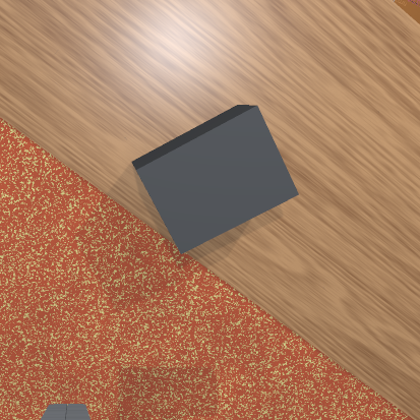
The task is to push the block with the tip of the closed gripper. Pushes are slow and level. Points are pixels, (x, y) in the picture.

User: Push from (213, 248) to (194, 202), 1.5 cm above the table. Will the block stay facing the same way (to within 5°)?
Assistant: No.
